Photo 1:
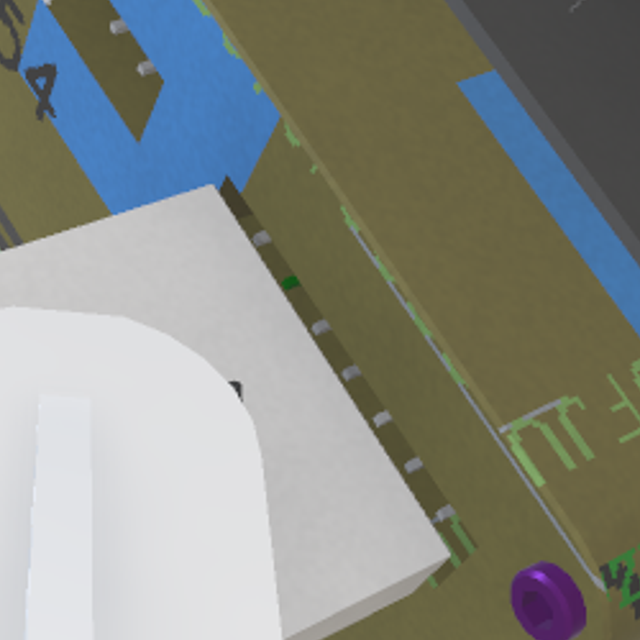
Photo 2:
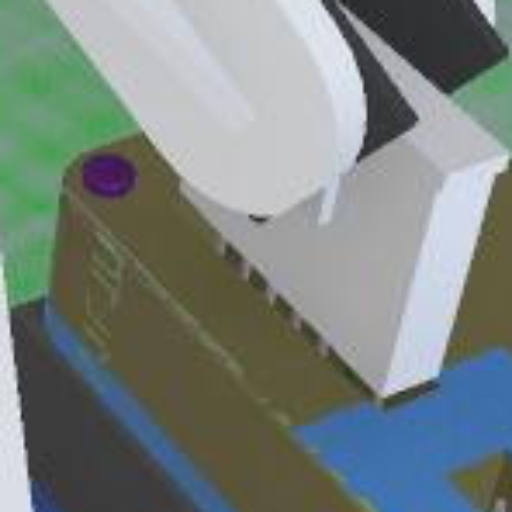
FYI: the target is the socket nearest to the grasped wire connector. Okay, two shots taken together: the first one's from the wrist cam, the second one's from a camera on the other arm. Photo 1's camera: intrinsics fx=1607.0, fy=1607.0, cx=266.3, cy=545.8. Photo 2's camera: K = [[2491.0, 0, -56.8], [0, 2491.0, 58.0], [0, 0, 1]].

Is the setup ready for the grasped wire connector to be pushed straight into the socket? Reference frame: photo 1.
Yes. It's lined up and straight, so guide it straight in.
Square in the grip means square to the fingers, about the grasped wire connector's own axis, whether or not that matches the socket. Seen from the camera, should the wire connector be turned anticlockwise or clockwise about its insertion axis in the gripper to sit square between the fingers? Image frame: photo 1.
Anticlockwise
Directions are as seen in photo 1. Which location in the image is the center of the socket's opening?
[330, 381]
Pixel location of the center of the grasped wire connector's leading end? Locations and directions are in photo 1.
[315, 386]
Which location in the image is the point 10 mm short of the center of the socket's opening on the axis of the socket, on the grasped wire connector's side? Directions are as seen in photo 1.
[221, 429]
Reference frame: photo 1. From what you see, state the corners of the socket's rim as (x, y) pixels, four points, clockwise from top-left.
[227, 174], [478, 547], [434, 589], [197, 233]
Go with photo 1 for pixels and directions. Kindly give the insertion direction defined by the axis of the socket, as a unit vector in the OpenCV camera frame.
[0.78, -0.38, 0.49]
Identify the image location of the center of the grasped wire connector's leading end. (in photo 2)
[303, 282]
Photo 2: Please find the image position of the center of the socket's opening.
[302, 292]
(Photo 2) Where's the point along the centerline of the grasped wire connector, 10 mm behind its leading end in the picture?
[321, 202]
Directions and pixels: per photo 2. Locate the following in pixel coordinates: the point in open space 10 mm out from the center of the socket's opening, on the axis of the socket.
[318, 213]
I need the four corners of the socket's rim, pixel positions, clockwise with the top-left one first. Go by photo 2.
[172, 205], [231, 185], [442, 387], [380, 412]
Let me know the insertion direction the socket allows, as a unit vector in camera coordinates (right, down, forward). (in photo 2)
[-0.07, 0.81, 0.59]
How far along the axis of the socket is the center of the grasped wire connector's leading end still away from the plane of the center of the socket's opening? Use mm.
1.5 mm
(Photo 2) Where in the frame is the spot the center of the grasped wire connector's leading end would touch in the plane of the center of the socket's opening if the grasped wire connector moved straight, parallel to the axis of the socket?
[300, 294]
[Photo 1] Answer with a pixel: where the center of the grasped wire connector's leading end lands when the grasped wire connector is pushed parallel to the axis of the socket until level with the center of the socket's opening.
[331, 379]
